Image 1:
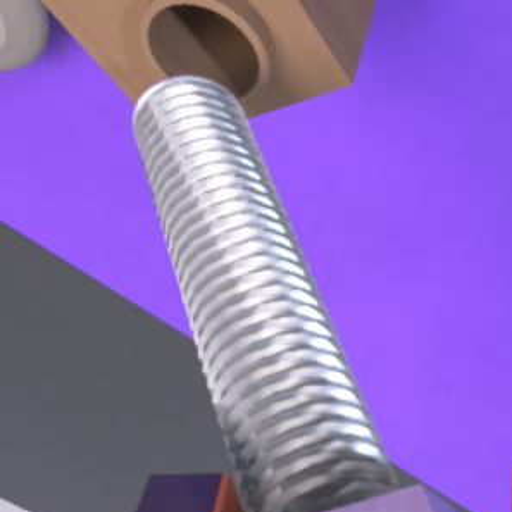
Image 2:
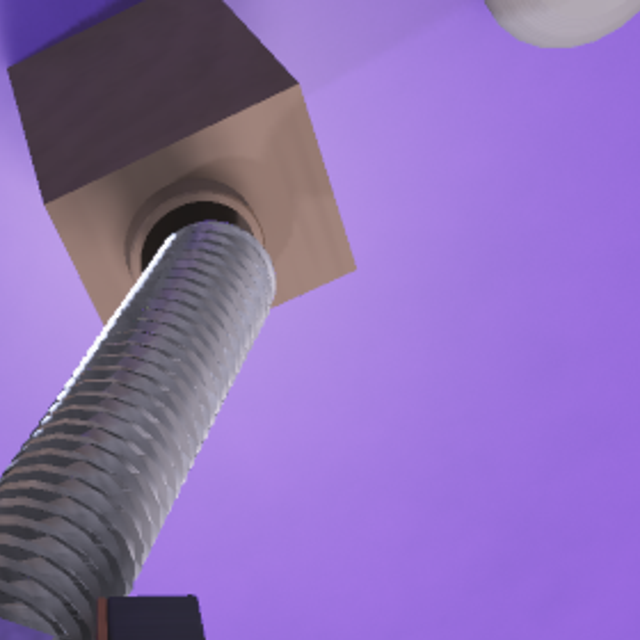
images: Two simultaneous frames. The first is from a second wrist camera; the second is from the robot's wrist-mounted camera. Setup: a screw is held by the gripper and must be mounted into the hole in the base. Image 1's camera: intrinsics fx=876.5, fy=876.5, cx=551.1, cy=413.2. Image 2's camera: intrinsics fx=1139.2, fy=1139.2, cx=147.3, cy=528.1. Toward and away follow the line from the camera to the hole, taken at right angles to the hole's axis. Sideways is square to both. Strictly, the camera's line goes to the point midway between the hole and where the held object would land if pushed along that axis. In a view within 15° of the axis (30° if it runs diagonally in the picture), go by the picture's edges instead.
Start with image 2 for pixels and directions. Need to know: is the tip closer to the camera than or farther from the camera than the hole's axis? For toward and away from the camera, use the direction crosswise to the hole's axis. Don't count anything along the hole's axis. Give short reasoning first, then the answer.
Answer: Image 2: tip at (217,277), hole at (198,258)
Image 1: tip at (189,121), hole at (204,54)
Let g be the gap along the axis, d the offset away from image 2's camera, and s the offset to the right in image 2
s ≈ 1.4 mm
In image 2 it looks 4.0 mm out along the axis: 0.46 g + 0.89 d - 0.01 s = 4.0
In image 1 it looks 11.8 mm out along the axis: 0.65 g - 0.36 d + 0.67 s = 11.8
Solving: g = 14.9 mm, d = -3.2 mm
Answer: Closer
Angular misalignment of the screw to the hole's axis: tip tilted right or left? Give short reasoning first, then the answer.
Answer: Tip at (217,277)
50 mm back along its center line: (114,449)
If it were straight, that would be at (306,451)
The difference has a component of 169.7 px left
At about 7.98 px/mm, that's 169.7 / 7.98 = 21.3 mm
Its rear end leans asin(21.3 / 50) = 25° that way, so its tip points right
Answer: Right
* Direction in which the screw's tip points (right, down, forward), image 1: [-0.42, -0.75, 0.51]
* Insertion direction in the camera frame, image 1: [0.05, -0.83, 0.55]
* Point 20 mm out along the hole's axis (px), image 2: (225,312)
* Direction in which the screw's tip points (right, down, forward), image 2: [0.30, -0.60, 0.74]
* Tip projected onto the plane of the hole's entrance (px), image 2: (197,238)
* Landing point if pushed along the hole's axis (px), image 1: (211,71)
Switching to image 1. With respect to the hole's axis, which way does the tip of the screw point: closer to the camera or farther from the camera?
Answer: Farther
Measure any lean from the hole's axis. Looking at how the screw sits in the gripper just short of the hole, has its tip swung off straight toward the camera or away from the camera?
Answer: Its tip has swung 17° away from the camera.
